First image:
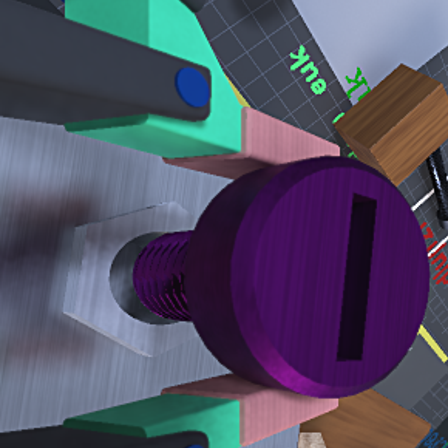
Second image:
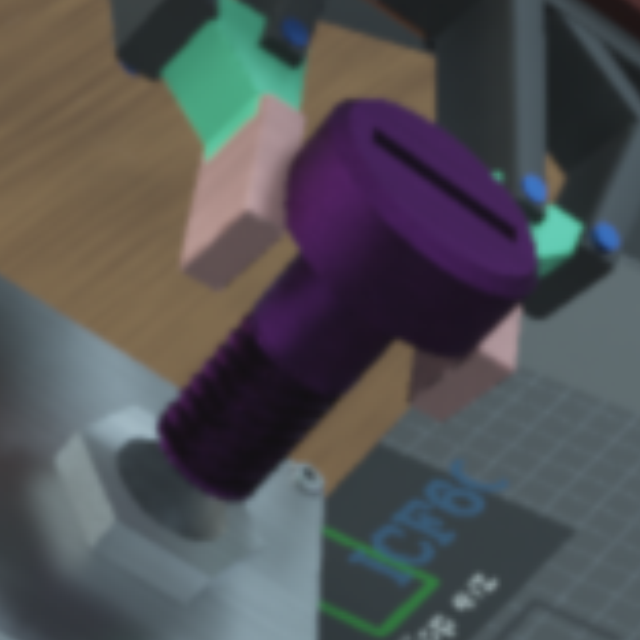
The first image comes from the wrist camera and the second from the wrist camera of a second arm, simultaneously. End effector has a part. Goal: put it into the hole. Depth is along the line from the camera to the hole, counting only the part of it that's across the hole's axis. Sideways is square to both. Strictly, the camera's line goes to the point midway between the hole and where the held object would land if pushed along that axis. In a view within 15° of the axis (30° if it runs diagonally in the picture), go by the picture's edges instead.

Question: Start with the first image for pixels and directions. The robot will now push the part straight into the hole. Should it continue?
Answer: Yes. It's lined up and straight, so guide it straight in.
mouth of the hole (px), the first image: [164, 278]
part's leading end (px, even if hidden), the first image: [181, 276]
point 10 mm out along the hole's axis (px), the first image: [185, 278]
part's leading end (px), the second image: [204, 457]
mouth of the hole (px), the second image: [172, 489]
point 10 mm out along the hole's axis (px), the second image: [209, 447]
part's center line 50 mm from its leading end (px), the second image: [409, 226]
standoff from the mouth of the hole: 8.0 mm
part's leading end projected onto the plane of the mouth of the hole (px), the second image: [175, 490]
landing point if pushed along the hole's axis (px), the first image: [164, 276]
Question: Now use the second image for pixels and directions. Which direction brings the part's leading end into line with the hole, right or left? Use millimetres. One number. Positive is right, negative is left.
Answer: -0.4
